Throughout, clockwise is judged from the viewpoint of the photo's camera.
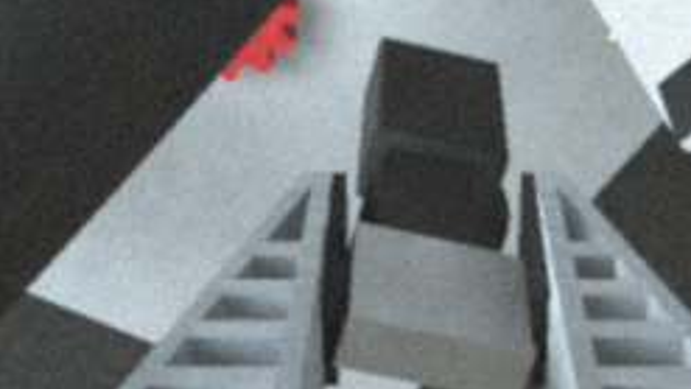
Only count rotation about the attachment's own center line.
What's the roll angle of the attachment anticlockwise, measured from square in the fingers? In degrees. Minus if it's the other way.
-15
